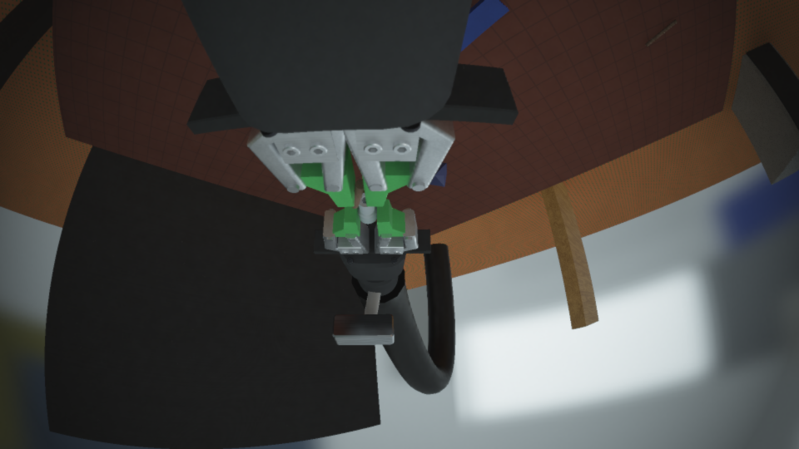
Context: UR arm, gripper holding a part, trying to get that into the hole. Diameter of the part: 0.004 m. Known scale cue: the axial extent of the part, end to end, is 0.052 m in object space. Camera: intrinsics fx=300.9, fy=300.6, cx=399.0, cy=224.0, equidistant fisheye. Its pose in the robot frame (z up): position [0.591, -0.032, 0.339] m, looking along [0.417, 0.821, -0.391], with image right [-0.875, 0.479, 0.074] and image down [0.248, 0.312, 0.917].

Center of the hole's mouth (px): [365, 199]
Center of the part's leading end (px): [355, 205]
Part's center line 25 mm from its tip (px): [357, 196]
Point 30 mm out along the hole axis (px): [361, 172]
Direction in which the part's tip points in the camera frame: [-0.19, 0.10, 0.98]
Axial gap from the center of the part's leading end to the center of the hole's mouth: 1.8 mm
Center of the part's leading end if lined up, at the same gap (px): [365, 198]
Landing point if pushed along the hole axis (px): [355, 206]

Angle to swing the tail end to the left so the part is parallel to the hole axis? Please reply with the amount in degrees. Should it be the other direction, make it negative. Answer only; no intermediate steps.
+5

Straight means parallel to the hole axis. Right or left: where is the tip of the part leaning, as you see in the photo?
left

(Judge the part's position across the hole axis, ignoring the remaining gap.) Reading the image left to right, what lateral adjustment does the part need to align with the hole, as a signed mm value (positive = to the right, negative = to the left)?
+6.5 mm

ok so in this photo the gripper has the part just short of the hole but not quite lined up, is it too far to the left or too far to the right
too far to the left

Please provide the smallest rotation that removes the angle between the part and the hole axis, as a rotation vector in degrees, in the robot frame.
[14, -8, 8]

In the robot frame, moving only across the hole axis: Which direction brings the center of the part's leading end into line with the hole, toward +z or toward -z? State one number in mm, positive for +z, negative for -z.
-3.9

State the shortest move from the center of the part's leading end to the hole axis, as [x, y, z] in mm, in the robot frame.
[-5.2, 2.9, -3.9]

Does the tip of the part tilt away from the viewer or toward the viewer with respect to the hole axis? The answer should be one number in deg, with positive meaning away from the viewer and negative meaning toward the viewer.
+17

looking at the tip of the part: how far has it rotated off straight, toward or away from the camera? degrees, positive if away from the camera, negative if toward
+17°

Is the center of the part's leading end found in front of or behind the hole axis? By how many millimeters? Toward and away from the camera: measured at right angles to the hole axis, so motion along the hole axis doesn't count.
2.9 mm in front
